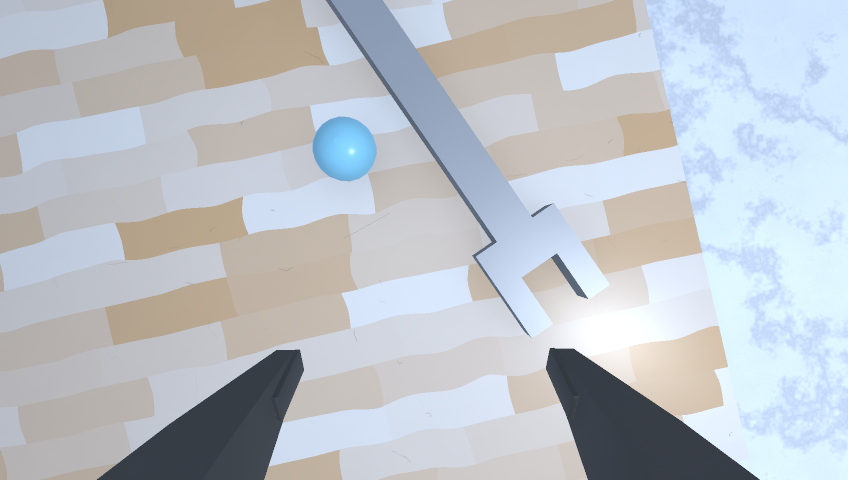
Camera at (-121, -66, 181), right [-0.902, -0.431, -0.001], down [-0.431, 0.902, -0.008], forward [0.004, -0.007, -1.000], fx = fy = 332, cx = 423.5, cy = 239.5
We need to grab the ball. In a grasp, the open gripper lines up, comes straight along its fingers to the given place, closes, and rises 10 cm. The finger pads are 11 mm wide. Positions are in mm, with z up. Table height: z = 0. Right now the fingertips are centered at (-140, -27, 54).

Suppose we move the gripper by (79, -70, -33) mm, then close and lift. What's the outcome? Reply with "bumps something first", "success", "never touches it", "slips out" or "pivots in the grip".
success

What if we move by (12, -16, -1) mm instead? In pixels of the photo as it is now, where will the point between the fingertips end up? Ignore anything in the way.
(414, 305)

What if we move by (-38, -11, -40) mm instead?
(503, 343)

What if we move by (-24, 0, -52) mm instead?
(464, 343)

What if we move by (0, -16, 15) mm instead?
(445, 331)
